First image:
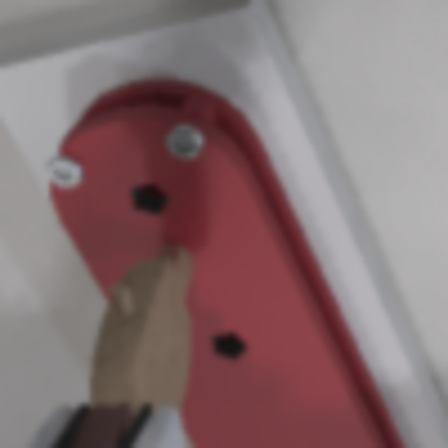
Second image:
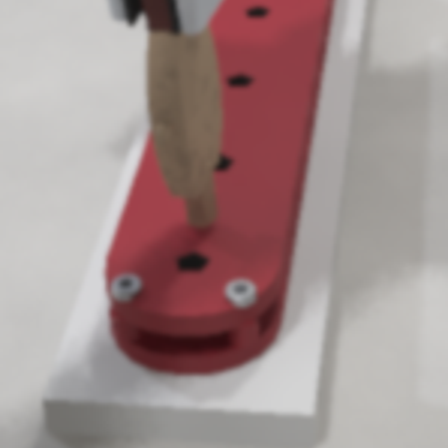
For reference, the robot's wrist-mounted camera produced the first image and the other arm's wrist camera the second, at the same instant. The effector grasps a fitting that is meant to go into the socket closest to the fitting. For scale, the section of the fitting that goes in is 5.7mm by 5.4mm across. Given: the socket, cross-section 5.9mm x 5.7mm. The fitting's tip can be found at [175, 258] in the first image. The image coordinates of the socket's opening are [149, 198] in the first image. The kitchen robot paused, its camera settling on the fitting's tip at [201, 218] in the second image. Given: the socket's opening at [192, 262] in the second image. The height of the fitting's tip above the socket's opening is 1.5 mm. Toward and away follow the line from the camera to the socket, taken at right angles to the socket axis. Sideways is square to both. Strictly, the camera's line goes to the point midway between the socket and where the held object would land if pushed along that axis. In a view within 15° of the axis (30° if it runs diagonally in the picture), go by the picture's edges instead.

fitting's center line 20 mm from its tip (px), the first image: [150, 339]
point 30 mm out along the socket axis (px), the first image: [93, 323]
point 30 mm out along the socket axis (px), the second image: [180, 111]
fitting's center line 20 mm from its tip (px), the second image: [188, 121]
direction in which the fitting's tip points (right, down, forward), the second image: [0.10, 0.90, 0.43]
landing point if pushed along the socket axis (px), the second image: [202, 225]
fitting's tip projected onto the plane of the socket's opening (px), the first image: [177, 252]
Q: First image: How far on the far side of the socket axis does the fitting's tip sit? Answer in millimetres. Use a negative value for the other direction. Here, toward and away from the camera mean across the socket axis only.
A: 8
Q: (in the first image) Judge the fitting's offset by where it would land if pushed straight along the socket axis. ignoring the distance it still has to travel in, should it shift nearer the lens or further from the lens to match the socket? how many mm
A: nearer the lens, 8 mm
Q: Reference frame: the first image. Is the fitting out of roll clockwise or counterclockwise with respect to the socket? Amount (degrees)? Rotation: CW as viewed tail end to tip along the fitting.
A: 10° clockwise
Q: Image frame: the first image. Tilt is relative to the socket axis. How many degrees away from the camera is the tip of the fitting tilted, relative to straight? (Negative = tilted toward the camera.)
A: 2°
